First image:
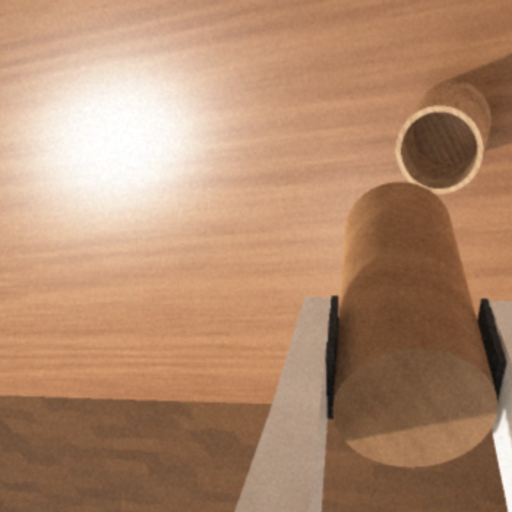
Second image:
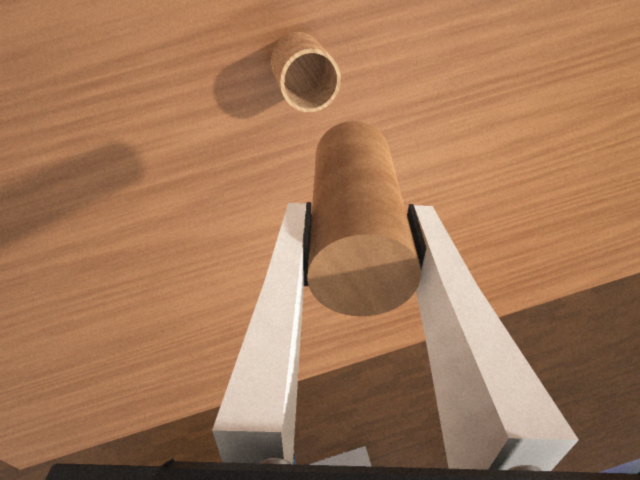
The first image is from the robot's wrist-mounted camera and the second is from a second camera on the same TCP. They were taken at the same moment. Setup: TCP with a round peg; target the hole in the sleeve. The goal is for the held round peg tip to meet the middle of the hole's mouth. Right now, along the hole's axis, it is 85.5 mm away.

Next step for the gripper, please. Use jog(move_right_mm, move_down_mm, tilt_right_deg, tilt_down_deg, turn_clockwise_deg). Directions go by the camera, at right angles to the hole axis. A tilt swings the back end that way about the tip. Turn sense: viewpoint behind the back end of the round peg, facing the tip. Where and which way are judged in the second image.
jog(0.2, -4.5, 14, 1, 0)
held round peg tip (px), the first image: [397, 233]
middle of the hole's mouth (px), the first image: [438, 151]
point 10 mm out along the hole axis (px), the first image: [434, 160]
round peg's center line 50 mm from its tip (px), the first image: [407, 338]
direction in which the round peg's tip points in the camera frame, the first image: [0.02, -0.62, 0.78]
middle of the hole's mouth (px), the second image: [310, 82]
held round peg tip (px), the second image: [352, 156]
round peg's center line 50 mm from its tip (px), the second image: [358, 228]
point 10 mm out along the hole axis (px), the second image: [314, 87]
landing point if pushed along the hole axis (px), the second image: [310, 90]
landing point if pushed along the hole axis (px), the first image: [440, 140]
